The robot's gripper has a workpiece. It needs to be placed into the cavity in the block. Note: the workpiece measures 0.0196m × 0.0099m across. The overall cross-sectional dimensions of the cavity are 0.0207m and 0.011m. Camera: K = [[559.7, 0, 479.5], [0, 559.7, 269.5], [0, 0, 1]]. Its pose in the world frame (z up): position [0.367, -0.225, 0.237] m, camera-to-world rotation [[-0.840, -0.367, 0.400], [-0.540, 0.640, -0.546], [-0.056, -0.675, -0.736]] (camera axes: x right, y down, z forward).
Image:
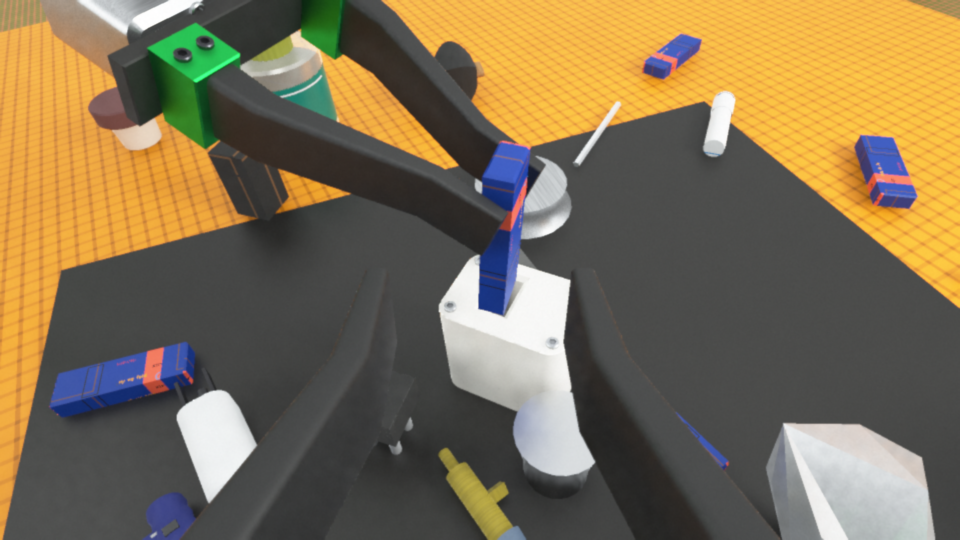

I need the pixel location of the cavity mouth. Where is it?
[502, 292]
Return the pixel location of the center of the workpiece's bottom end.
[497, 294]
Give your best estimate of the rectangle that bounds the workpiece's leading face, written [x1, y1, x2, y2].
[480, 276, 513, 314]
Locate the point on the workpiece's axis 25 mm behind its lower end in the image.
[500, 248]
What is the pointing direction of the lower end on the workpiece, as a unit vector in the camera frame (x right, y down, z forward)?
[-0.02, 0.69, 0.72]
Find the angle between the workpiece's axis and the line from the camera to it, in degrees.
41
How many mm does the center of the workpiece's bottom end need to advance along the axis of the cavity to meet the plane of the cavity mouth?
17.6 mm
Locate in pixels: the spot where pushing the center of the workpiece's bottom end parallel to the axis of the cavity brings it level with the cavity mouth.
[498, 322]
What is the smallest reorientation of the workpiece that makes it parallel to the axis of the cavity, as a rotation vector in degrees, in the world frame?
[-3, 3, 0]
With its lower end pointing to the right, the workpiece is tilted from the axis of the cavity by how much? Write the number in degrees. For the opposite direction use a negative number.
-5
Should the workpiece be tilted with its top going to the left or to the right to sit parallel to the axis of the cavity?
Left
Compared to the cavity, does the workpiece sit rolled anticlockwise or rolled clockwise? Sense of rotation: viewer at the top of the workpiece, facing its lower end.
Anticlockwise
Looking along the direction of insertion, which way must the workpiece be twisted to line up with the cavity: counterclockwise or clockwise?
clockwise
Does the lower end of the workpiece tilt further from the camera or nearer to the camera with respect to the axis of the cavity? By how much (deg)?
1 degree nearer
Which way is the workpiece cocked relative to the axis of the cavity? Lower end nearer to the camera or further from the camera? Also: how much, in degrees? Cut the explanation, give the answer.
1 degree nearer
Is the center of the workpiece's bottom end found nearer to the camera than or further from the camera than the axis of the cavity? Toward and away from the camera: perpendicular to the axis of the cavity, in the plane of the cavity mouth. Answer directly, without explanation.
Nearer
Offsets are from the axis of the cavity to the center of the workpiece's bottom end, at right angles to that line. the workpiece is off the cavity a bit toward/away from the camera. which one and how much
toward, 15.9 mm
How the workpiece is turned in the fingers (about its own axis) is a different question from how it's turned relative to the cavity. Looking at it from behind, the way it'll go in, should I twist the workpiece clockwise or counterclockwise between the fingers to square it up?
clockwise
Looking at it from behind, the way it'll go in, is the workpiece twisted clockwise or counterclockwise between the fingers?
counterclockwise
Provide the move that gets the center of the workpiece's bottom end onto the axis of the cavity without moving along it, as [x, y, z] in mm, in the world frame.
[7.0, -14.4, 0.0]
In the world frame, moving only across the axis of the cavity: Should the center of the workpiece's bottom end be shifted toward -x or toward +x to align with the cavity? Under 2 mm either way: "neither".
+x
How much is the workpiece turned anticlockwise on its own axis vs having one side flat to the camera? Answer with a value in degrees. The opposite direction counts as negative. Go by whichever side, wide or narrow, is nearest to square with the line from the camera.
-13
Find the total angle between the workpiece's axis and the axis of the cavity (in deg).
5
